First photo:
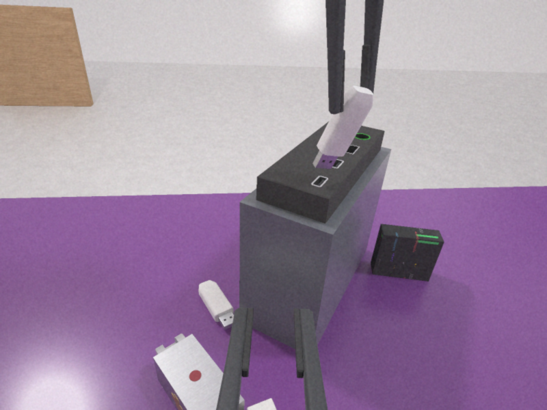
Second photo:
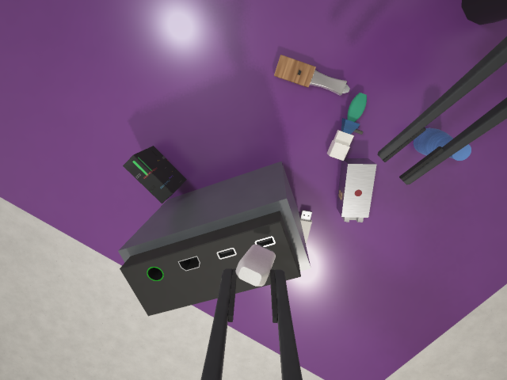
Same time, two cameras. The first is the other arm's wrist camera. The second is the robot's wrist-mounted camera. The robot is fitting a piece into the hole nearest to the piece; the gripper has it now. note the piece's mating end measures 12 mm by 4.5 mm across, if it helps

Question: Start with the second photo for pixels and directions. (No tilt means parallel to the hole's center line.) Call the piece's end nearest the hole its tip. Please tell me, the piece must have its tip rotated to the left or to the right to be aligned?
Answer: To the left.
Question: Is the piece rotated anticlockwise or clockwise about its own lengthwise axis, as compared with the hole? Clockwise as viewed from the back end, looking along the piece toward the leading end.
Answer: Clockwise
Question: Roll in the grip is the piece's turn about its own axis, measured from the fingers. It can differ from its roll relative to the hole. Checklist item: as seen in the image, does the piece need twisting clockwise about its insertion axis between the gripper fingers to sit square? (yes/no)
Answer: No
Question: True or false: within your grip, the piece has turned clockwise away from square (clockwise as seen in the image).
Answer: True
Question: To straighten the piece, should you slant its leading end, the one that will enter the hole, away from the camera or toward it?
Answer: toward
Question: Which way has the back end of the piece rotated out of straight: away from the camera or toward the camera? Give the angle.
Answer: Toward the camera, 17°
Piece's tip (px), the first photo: (321, 166)
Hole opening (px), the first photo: (319, 181)
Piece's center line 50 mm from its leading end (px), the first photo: (360, 94)
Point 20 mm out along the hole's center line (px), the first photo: (323, 152)
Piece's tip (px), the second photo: (264, 250)
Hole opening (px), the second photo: (265, 242)
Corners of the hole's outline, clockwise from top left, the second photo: (255, 241), (271, 237), (274, 243), (258, 247)
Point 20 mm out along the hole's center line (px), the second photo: (264, 257)
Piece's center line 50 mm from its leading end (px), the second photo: (250, 274)
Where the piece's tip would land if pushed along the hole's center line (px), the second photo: (265, 242)
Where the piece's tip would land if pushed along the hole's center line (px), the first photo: (319, 181)
